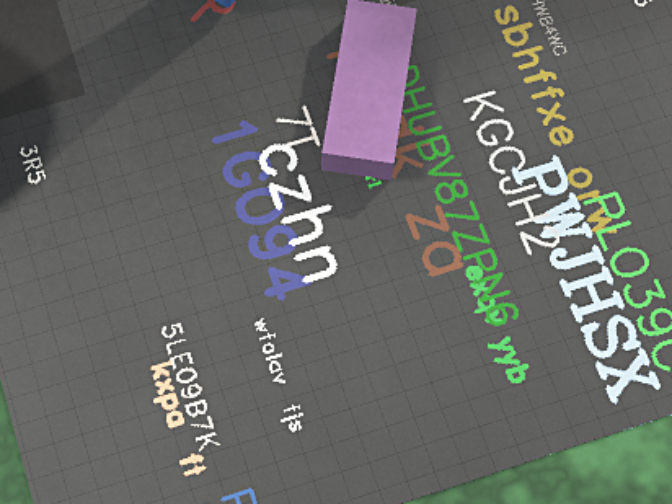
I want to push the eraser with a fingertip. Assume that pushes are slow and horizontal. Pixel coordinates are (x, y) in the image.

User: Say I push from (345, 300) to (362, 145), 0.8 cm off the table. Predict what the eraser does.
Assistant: It slides along with almost no turn.
